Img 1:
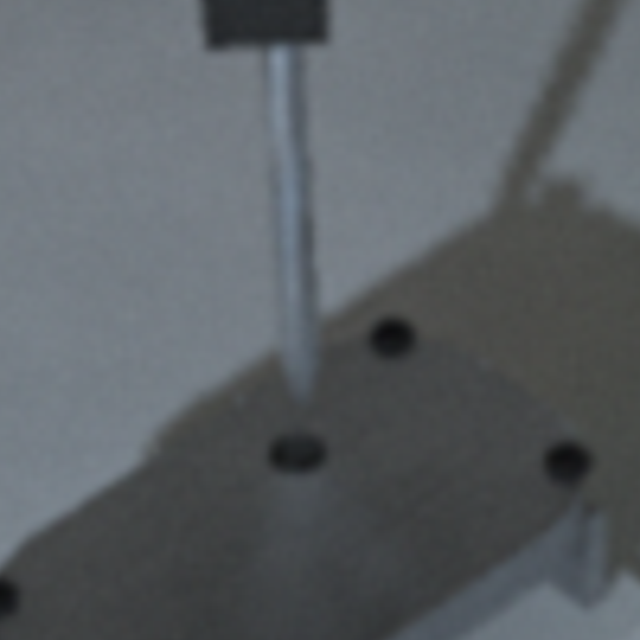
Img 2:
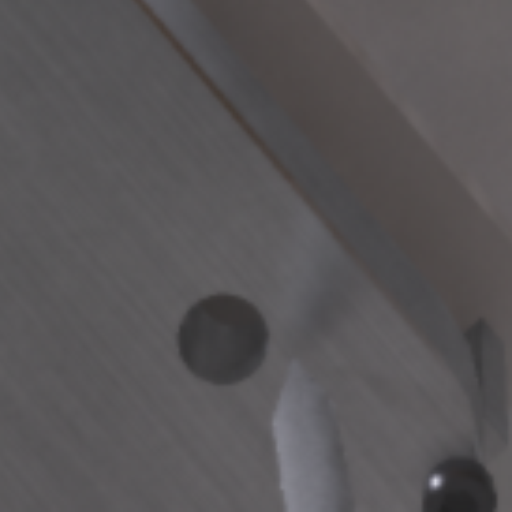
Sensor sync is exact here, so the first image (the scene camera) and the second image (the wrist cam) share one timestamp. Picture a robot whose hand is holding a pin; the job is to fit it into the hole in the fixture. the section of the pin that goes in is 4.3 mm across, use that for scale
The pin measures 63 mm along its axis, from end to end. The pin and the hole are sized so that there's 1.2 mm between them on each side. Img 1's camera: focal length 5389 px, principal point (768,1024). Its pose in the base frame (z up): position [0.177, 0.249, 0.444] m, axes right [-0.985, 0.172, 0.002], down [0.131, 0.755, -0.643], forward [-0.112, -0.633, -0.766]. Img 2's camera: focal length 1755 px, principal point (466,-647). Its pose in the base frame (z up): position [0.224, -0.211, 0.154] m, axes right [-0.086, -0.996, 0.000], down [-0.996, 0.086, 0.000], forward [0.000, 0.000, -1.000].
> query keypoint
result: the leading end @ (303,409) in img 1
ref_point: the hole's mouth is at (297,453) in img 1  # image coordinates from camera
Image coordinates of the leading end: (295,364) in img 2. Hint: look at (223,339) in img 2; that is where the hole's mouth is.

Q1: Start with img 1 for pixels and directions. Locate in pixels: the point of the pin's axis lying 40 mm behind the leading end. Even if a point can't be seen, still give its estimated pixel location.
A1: (284,90)

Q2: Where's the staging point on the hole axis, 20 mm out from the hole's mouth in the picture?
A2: (285,320)

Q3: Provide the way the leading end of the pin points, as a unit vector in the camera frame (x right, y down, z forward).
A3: [0.00, 0.78, 0.62]

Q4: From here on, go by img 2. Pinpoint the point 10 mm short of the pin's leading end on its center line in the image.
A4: (310,452)

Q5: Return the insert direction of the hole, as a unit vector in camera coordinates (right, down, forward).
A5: [0.00, 0.00, 1.00]

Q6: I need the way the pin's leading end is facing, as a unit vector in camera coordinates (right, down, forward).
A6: [-0.20, -0.02, 0.98]

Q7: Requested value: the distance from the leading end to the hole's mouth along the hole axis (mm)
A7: 1.5 mm

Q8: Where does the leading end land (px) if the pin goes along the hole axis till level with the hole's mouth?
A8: (297,352)

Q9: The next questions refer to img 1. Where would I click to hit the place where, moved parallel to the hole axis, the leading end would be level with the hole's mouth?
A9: (304,419)

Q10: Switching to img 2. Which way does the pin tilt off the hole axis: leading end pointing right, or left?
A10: left

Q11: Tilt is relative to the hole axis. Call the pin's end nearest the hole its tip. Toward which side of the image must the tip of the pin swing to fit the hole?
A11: Right
